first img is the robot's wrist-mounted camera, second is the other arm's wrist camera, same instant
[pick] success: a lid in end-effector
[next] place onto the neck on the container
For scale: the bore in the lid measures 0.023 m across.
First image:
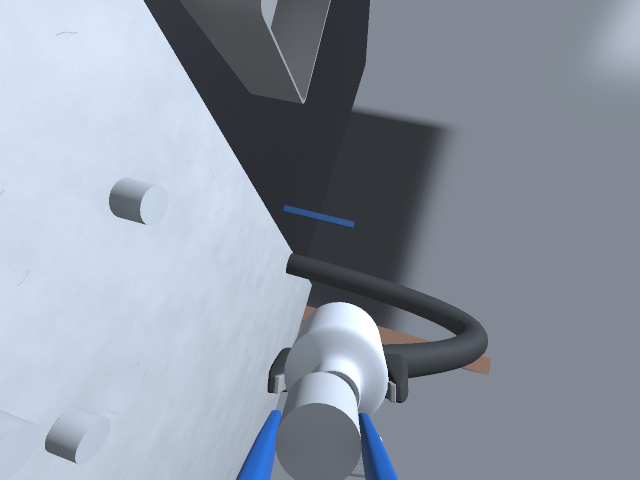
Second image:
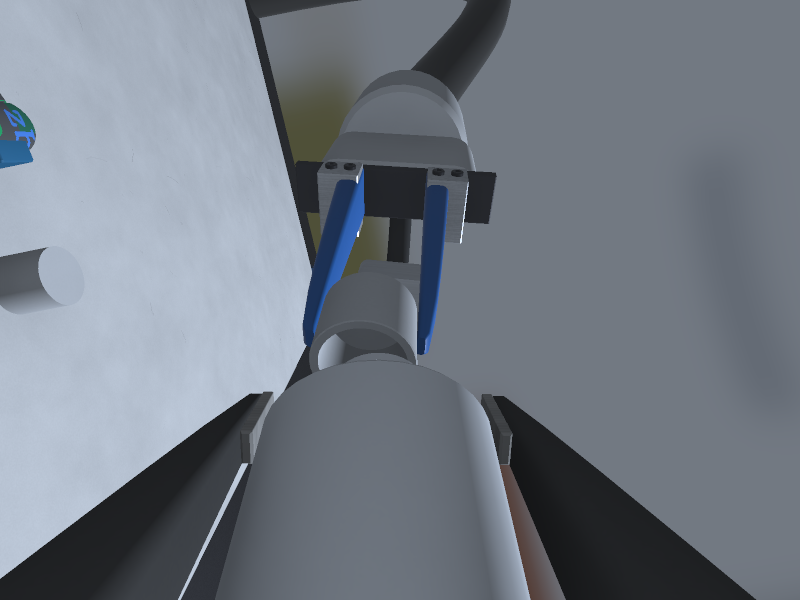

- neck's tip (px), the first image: [333, 396]
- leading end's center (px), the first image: [321, 406]
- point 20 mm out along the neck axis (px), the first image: [329, 426]
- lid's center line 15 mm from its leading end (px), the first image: [319, 430]
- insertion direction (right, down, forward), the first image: [0.10, -0.05, 0.99]
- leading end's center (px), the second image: [362, 364]
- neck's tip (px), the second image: [378, 386]
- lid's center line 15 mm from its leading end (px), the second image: [367, 328]
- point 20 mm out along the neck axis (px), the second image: [379, 334]
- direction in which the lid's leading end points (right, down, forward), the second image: [-0.03, 0.56, -0.83]
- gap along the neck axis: 7.4 mm
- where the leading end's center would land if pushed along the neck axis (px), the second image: [361, 385]
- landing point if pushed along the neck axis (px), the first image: [323, 396]
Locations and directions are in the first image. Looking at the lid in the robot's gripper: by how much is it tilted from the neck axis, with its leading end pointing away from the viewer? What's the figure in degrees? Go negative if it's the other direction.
1
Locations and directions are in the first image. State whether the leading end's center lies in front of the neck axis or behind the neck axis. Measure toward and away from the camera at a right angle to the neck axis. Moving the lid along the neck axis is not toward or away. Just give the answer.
behind
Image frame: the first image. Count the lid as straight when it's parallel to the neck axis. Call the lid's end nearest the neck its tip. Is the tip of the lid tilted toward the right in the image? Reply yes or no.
no
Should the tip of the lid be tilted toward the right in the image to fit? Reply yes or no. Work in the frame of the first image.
yes
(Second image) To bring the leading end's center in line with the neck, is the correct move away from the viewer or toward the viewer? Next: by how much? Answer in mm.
0.3 mm away
